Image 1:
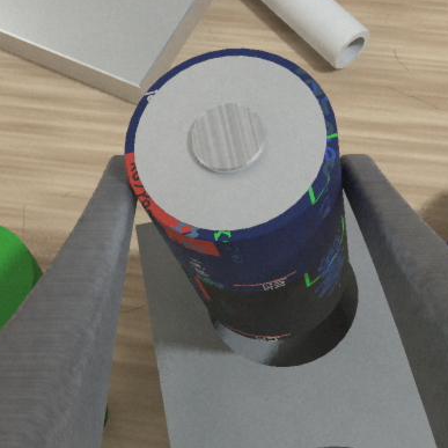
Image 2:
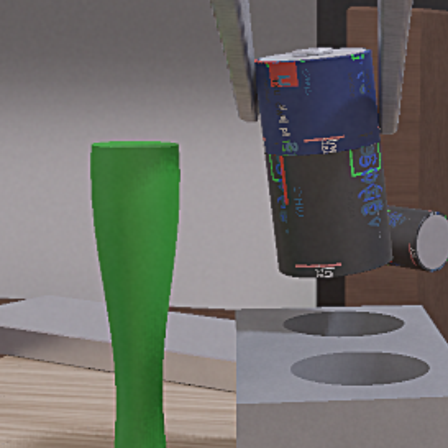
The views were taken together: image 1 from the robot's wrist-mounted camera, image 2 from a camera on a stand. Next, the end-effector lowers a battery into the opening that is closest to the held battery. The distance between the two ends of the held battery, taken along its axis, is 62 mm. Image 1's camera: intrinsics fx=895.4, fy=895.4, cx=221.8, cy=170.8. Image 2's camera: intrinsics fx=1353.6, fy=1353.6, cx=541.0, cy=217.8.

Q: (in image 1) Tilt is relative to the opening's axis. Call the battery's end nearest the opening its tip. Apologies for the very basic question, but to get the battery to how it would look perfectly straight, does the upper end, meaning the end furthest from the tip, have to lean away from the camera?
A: Yes

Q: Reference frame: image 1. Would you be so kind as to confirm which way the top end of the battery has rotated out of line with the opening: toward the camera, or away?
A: Toward

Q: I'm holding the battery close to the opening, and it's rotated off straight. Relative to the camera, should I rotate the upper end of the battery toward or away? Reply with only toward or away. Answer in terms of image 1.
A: away

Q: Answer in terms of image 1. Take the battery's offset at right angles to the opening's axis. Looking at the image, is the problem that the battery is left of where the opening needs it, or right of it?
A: It's left of it.

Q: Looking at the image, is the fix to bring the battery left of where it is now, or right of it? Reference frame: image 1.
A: The fix is to bring it right.

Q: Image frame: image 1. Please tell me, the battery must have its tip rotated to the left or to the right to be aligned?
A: To the left.

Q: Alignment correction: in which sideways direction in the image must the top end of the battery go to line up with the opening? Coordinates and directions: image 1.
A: Right
